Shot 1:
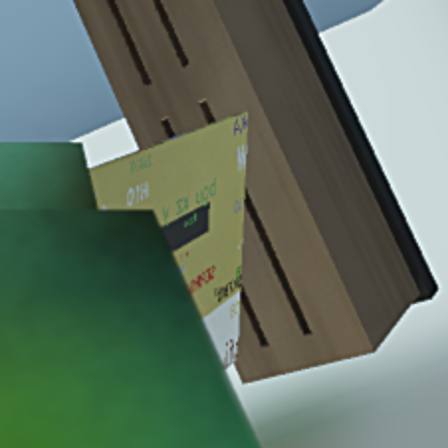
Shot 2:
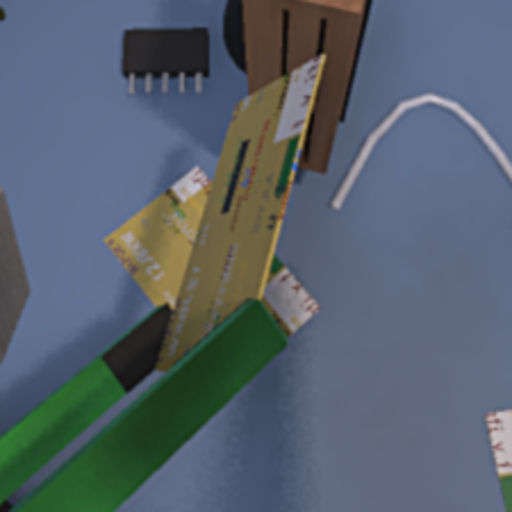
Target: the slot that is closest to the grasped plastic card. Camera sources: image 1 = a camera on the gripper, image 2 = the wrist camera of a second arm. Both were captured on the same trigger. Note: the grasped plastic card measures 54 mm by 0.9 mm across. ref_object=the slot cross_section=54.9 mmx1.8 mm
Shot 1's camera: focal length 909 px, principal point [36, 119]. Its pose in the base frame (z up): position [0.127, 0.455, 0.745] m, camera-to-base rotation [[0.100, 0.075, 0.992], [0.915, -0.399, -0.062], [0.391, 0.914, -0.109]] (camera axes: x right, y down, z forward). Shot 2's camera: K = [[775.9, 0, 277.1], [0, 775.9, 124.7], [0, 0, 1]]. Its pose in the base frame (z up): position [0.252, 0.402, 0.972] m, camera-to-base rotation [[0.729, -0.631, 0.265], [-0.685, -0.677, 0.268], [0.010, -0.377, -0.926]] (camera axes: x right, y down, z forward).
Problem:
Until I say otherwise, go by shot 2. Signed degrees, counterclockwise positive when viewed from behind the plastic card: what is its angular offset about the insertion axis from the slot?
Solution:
-29
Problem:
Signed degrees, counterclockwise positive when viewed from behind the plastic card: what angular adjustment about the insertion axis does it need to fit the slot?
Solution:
+29
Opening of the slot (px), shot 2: [284, 56]
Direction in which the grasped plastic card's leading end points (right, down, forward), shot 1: [0.57, -0.15, 0.81]
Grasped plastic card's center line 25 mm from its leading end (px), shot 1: [188, 272]
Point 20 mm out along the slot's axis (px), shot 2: [267, 115]
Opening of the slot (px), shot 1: [254, 216]
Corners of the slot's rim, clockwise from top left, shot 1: [199, 105], [206, 102], [310, 331], [302, 333]
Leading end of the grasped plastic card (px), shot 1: [240, 238]
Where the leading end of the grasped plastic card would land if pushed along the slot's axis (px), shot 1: [258, 227]
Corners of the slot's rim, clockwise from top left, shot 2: [282, 10], [289, 12], [285, 94], [279, 93]
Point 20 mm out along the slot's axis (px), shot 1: [215, 239]
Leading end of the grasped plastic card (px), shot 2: [276, 81]
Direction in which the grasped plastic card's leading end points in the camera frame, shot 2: [0.25, -0.90, 0.37]
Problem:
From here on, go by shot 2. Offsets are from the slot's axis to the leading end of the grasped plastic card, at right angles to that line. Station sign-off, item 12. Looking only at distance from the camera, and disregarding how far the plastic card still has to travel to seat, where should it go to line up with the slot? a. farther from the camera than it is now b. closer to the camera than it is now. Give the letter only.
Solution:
a
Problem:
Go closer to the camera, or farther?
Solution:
Farther.
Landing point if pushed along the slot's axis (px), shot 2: [284, 53]
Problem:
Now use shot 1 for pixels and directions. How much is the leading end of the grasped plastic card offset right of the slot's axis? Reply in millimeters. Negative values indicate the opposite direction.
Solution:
1.1
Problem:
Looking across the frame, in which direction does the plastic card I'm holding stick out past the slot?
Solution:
To the right.
